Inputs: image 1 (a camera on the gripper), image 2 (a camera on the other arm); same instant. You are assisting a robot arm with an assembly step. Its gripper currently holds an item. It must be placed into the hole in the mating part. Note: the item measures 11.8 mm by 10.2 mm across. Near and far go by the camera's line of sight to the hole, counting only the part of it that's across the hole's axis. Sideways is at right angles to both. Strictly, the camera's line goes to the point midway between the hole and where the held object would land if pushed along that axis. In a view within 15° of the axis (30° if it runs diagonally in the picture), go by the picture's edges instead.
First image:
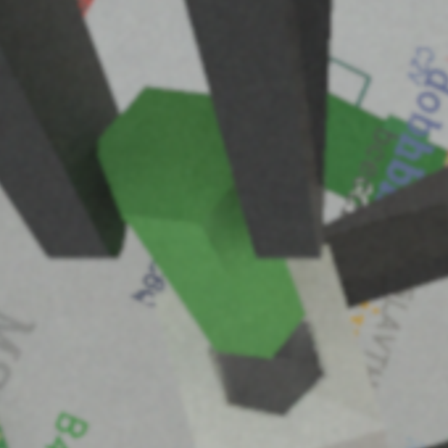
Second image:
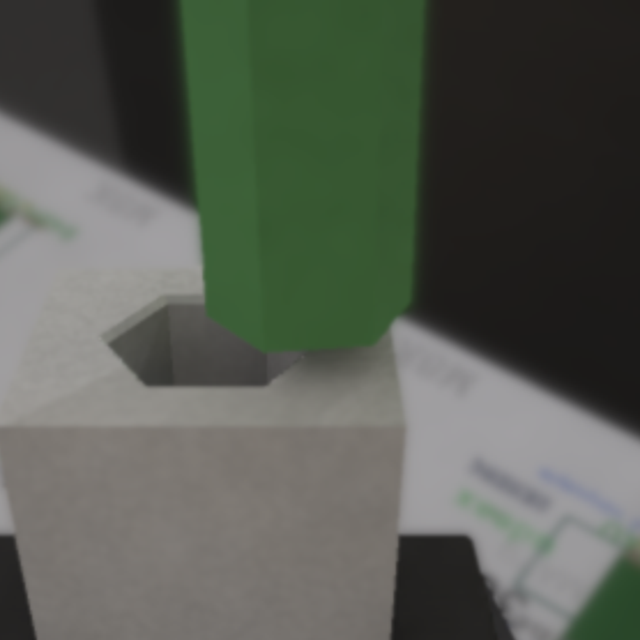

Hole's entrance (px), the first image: [267, 361]
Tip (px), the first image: [250, 307]
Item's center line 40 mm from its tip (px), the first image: [182, 173]
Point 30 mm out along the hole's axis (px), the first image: [231, 271]
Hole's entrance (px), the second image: [211, 337]
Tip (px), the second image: [309, 309]
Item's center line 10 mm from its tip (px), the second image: [306, 125]
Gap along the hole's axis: 1.7 mm
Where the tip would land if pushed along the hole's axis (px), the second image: [309, 336]
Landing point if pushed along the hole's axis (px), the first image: [252, 312]

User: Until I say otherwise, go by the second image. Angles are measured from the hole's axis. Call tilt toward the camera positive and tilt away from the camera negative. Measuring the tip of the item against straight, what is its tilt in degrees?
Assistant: +1.6°

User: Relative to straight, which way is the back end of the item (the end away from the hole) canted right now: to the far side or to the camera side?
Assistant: Far side

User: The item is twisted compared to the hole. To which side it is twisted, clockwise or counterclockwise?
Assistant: Counterclockwise

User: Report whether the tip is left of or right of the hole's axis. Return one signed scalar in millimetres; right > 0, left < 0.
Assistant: 5.7

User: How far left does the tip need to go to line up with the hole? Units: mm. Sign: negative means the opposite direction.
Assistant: 5.7

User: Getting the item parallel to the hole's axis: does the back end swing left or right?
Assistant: Right

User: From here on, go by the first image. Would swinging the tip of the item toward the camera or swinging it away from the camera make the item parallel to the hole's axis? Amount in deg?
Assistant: Toward, 1.4 deg
